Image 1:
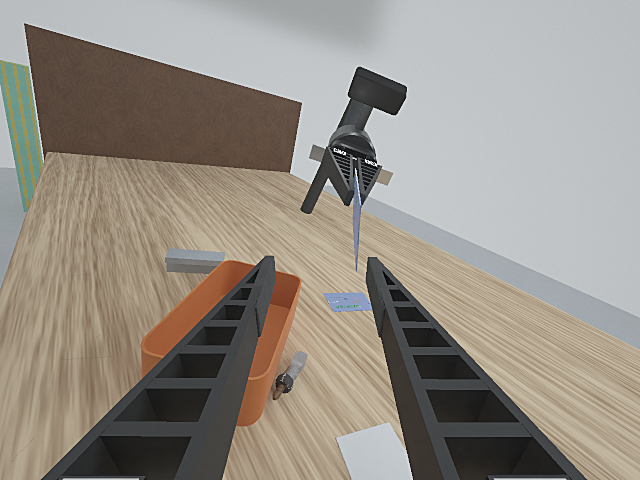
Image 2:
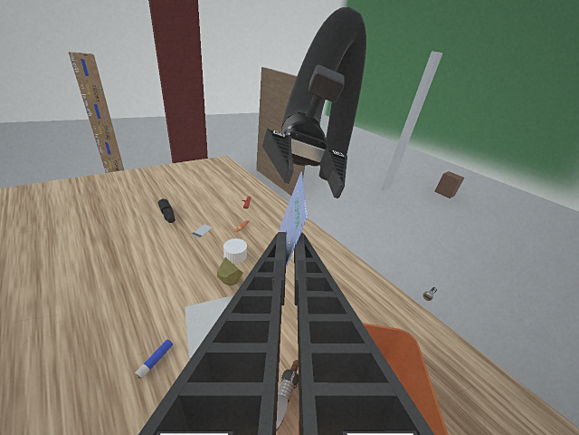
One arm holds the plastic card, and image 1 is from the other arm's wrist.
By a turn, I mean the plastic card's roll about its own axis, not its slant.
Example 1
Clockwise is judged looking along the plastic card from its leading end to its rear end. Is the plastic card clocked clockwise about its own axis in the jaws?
No

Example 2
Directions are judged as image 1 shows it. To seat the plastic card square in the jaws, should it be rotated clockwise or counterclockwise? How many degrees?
Clockwise, 19 degrees
